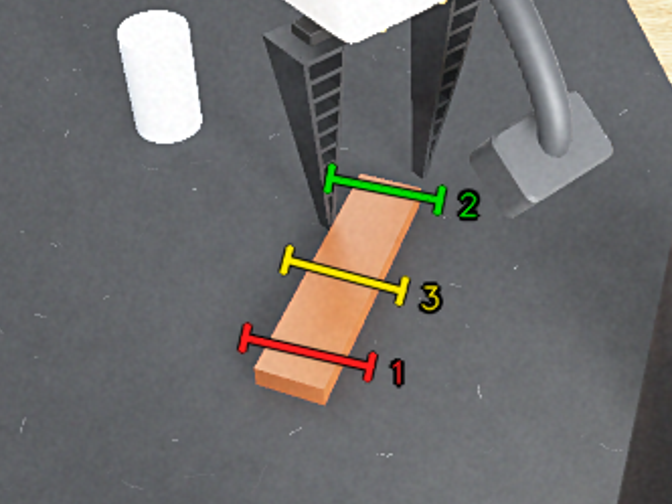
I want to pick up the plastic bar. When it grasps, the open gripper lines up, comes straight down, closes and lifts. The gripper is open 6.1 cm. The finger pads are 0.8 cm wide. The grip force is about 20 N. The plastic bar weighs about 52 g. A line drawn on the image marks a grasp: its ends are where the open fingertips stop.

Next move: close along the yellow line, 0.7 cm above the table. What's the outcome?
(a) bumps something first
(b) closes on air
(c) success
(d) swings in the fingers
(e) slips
c
